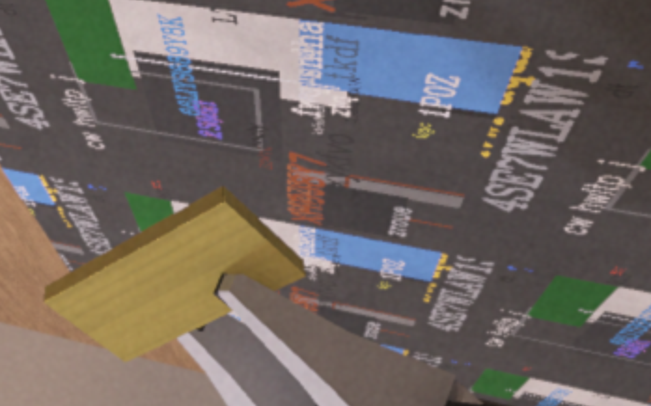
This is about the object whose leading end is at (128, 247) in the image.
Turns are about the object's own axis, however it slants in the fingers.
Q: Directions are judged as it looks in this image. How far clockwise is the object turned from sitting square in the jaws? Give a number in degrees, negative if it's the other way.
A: -30.0
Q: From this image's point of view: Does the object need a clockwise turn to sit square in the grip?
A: Yes
